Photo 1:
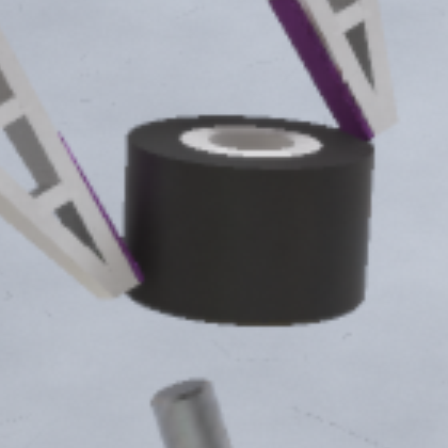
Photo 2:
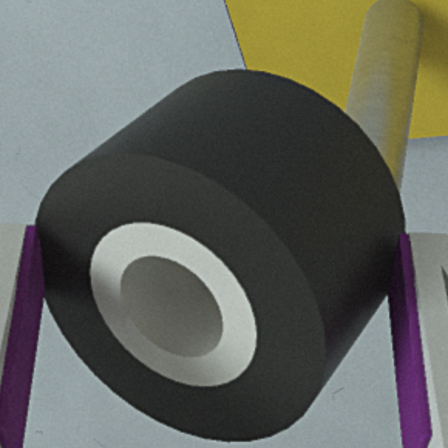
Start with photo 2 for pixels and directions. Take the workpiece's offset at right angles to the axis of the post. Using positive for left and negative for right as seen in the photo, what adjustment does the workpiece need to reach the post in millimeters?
-10.8 mm

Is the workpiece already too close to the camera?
Yes

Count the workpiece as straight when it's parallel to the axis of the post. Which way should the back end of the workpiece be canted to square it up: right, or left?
It should be canted right.

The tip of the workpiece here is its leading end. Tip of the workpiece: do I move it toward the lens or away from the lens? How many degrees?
Toward the lens, 9°

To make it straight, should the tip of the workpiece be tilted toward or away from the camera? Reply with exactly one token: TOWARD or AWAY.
TOWARD
